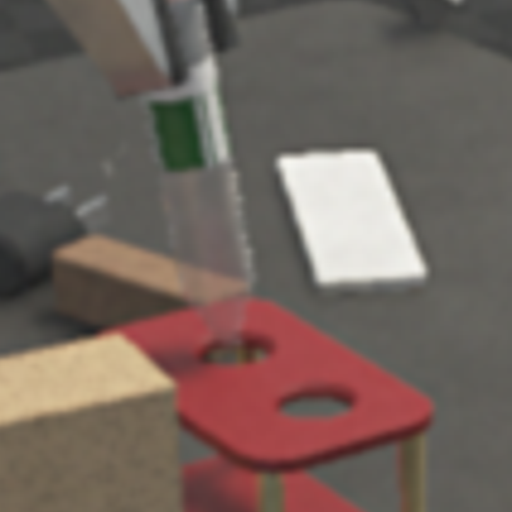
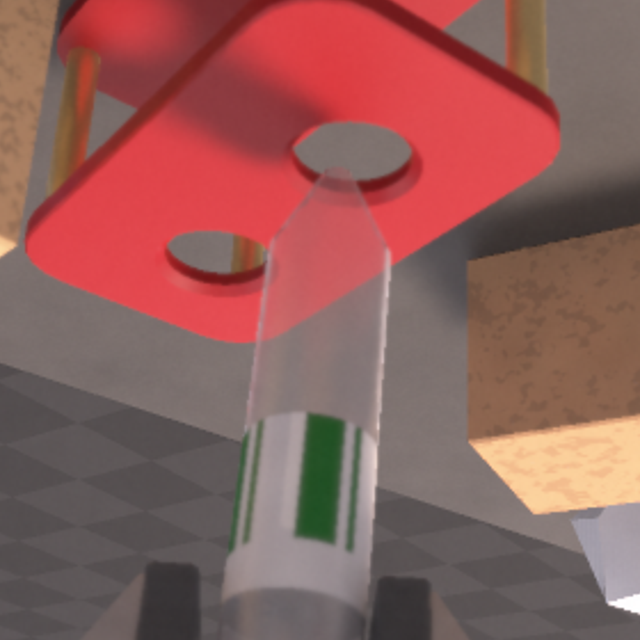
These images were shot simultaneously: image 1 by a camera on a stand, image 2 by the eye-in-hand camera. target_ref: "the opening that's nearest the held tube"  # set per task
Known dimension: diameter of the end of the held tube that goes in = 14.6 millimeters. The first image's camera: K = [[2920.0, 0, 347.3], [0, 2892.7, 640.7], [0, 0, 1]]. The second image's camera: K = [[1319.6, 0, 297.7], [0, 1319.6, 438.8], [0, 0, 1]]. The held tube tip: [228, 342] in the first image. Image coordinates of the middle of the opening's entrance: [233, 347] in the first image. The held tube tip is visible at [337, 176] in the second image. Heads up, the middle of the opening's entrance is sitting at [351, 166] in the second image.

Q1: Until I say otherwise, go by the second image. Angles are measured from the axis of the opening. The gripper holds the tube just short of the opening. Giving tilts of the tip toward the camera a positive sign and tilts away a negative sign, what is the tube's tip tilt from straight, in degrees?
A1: -8°
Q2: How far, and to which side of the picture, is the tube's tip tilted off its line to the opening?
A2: 2° to the right
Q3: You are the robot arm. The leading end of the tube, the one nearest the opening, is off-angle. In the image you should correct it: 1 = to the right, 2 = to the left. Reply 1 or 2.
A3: 2
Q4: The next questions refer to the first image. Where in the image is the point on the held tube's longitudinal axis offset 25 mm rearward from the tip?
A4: [206, 229]
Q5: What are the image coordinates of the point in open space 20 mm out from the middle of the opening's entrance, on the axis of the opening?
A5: [229, 256]
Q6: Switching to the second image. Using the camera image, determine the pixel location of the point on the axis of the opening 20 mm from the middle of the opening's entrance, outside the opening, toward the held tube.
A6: [344, 305]
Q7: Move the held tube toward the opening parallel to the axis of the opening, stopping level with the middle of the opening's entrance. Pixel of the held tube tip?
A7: [338, 165]
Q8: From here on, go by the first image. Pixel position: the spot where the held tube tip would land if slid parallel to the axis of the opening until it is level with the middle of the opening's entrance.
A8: [229, 350]
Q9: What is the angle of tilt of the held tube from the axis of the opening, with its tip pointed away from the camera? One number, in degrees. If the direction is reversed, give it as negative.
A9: -1
